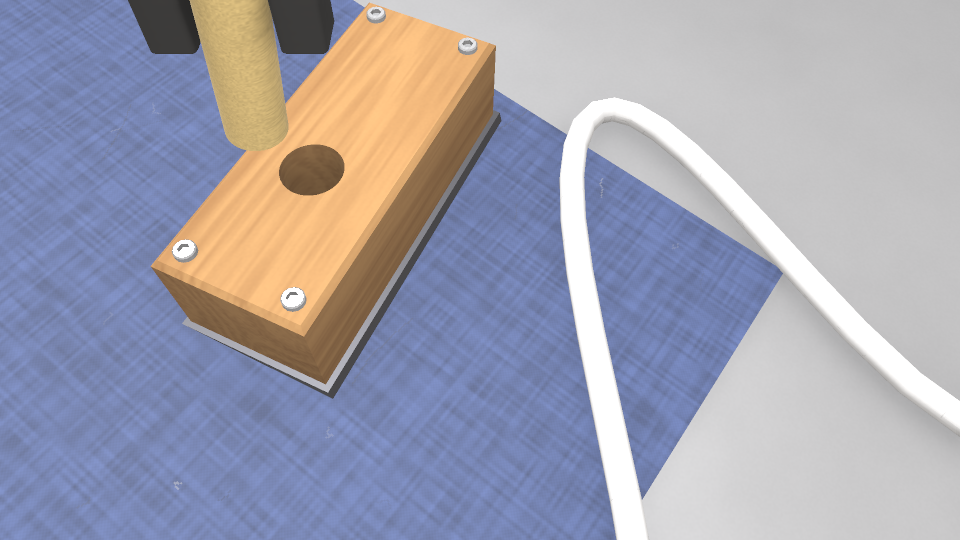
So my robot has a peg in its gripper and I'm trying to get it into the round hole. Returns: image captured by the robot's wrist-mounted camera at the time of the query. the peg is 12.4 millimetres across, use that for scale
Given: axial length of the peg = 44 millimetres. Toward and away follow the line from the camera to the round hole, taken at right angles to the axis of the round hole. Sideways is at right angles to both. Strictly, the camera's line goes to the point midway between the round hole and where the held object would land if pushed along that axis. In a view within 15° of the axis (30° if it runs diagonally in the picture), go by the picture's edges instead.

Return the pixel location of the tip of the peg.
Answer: [256, 127]
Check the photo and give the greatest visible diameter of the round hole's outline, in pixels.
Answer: 66 px
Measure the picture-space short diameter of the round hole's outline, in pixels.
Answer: 50 px
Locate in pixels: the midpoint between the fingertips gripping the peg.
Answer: [244, 37]
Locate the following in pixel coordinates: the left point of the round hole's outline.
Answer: [279, 178]
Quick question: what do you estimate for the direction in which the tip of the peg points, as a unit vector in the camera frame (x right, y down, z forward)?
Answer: [-0.12, 0.51, 0.85]
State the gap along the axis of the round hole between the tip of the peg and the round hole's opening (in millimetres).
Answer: 18.3 mm
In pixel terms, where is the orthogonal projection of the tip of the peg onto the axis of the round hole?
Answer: [295, 112]
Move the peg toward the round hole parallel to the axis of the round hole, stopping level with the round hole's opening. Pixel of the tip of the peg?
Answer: [277, 183]
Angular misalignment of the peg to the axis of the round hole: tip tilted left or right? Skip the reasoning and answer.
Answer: Left
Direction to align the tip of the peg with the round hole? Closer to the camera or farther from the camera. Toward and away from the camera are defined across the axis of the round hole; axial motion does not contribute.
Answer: Farther
